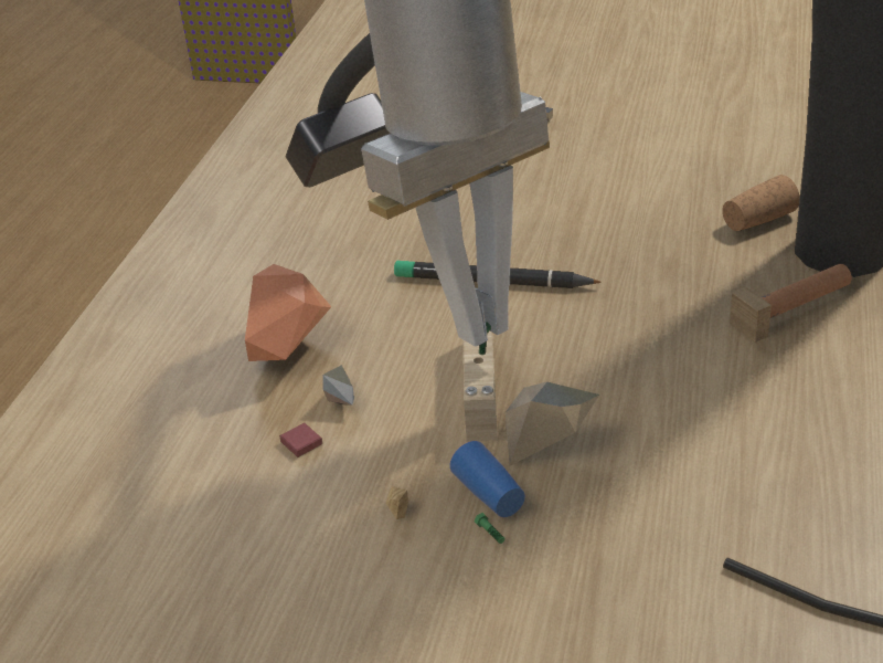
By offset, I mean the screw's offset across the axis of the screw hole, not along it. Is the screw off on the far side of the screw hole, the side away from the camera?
No

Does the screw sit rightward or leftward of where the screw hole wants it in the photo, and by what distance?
Rightward, 2 mm

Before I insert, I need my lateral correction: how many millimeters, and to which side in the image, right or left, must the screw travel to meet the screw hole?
2 mm, left
